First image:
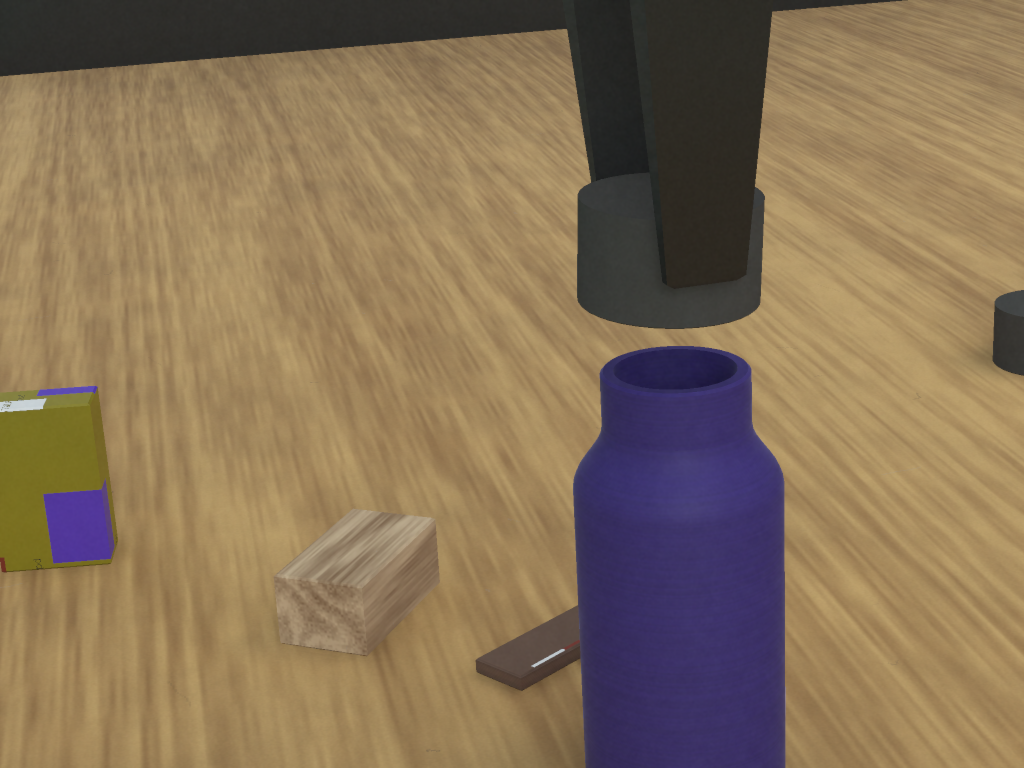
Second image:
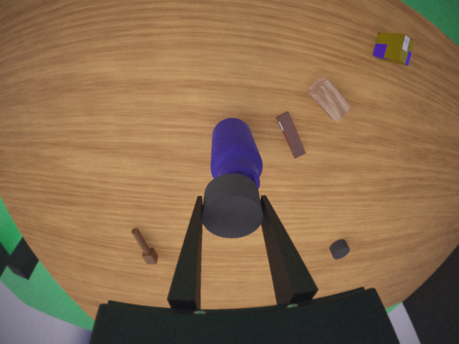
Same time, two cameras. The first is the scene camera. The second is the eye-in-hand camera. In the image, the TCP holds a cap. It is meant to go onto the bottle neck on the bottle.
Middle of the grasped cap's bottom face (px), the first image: (668, 299)
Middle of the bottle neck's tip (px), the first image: (675, 368)
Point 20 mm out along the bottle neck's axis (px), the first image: (673, 278)
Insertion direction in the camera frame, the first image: [0.05, 0.94, 0.33]
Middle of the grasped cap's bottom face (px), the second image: (231, 195)
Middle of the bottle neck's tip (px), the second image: (239, 185)
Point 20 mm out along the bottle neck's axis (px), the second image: (242, 201)
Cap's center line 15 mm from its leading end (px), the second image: (232, 211)
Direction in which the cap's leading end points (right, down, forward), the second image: [-0.01, -0.55, 0.83]
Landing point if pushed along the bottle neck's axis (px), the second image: (230, 181)
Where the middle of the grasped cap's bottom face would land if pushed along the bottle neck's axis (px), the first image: (670, 381)
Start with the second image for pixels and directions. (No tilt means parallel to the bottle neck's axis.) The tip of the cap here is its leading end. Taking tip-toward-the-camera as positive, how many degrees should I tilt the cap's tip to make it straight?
-2 degrees
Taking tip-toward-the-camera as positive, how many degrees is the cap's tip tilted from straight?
2 degrees
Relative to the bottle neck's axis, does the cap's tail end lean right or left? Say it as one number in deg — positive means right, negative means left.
-2
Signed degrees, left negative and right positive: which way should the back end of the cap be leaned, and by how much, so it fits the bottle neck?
+2°
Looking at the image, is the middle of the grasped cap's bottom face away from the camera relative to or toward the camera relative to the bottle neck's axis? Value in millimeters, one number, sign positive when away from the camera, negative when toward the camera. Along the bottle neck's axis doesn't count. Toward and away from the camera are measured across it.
-4.7
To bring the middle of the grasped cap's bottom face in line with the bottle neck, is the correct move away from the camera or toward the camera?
Away
